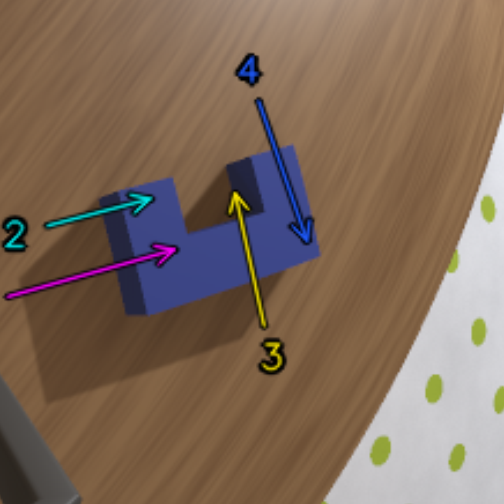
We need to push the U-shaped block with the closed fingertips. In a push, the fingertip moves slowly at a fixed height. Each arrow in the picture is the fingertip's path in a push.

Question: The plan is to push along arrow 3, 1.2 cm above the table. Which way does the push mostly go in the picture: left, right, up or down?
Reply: up

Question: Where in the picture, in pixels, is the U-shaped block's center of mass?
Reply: (217, 236)

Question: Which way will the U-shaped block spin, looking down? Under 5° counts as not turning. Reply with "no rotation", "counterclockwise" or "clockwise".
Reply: counterclockwise
